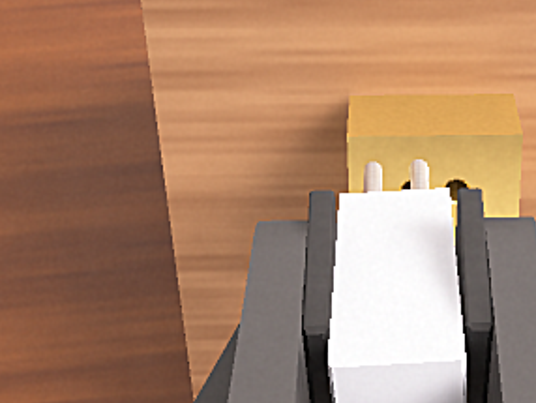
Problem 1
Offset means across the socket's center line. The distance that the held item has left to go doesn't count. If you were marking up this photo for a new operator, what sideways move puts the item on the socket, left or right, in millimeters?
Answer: Right, 4.3 mm
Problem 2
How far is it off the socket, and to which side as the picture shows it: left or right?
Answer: 4.3 mm to the left
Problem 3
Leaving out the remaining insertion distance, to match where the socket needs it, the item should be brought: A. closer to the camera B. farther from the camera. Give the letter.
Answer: B
